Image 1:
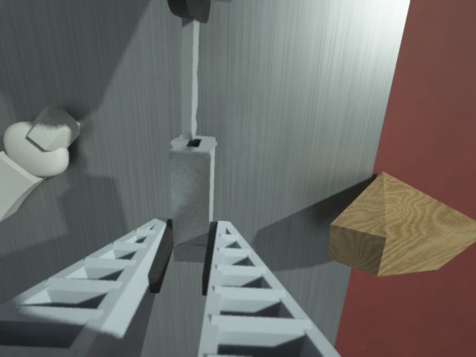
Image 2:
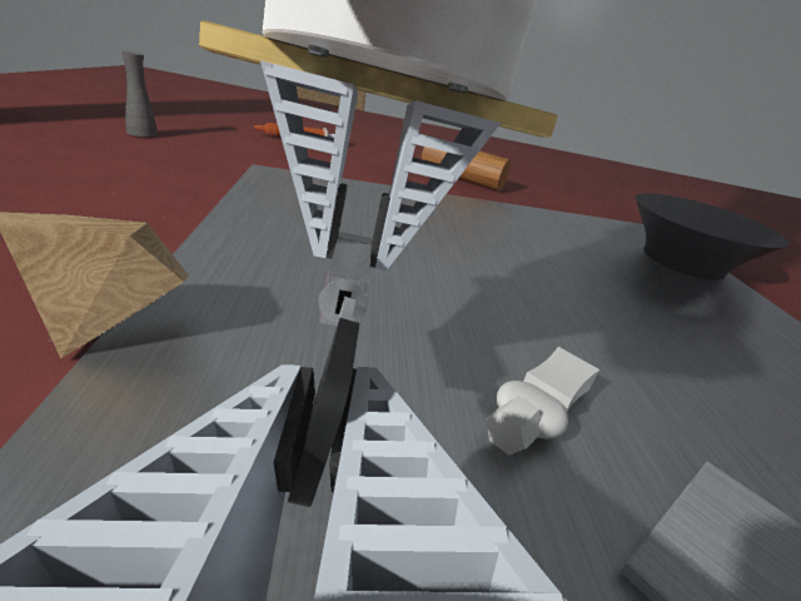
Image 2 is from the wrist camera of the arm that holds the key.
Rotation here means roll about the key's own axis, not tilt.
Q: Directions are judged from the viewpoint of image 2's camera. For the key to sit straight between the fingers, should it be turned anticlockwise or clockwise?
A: Anticlockwise
